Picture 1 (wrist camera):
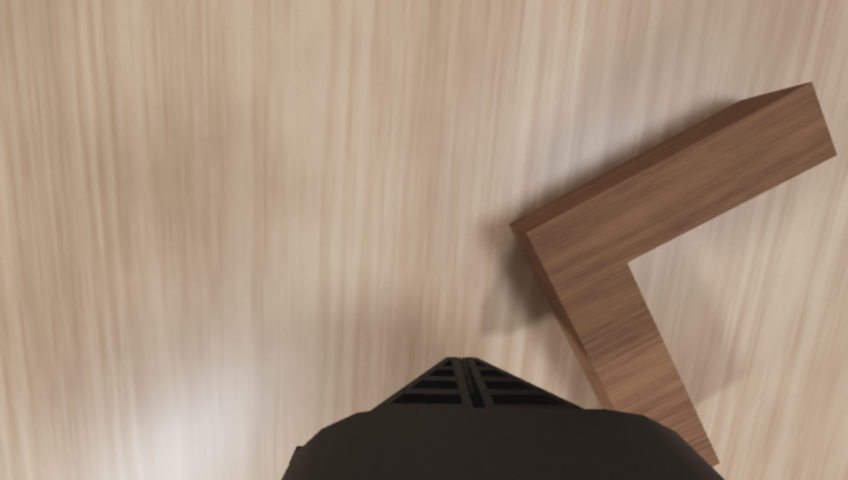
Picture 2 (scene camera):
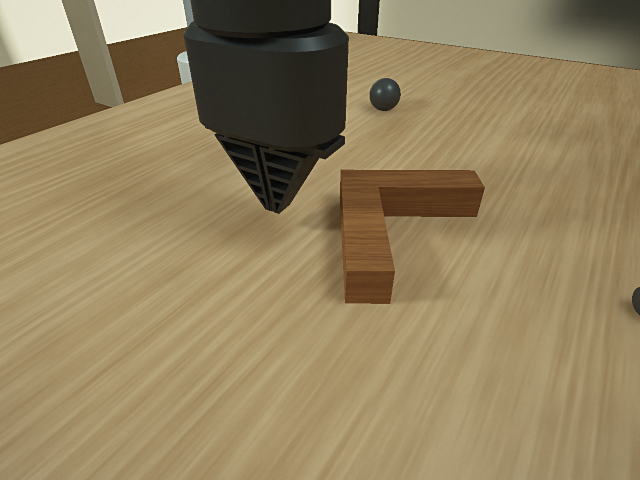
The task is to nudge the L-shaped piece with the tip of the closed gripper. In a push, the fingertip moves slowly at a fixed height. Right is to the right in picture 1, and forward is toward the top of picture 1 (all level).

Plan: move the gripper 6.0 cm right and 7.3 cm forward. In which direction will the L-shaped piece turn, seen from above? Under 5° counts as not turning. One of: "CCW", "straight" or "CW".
CW

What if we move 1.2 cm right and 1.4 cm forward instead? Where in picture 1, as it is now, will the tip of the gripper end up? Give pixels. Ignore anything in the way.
(492, 341)

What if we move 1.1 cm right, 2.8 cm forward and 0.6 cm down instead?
(487, 301)

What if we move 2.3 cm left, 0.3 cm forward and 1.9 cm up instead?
(399, 394)
